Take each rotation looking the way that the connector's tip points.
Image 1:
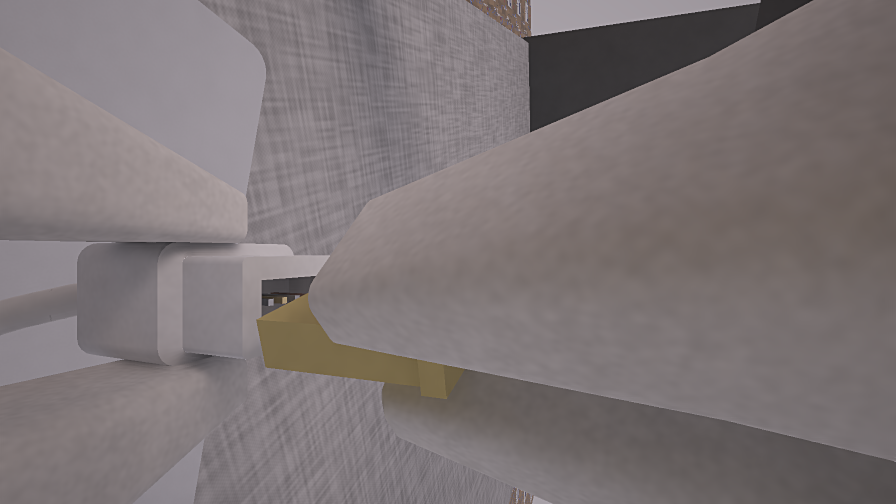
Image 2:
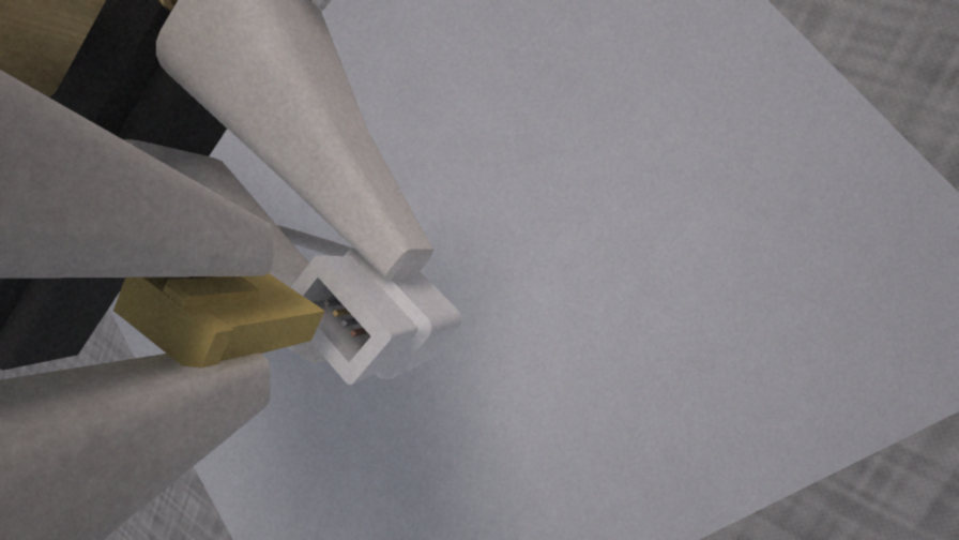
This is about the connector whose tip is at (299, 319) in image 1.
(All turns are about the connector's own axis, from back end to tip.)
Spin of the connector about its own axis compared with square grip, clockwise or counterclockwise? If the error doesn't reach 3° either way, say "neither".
Clockwise

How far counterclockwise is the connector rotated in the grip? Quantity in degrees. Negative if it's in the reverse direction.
-28
